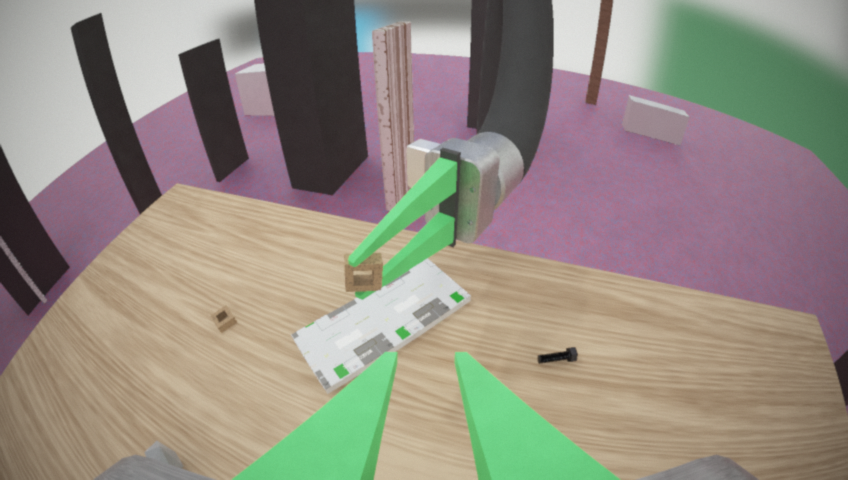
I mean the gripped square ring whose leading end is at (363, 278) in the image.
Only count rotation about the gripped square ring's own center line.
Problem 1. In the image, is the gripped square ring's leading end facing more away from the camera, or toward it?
Toward

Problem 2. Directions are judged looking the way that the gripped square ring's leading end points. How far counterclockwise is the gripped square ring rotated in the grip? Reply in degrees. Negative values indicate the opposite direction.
7

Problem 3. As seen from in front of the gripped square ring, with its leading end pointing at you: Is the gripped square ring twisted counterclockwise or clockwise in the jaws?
Clockwise

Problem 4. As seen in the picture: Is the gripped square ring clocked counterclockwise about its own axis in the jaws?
No
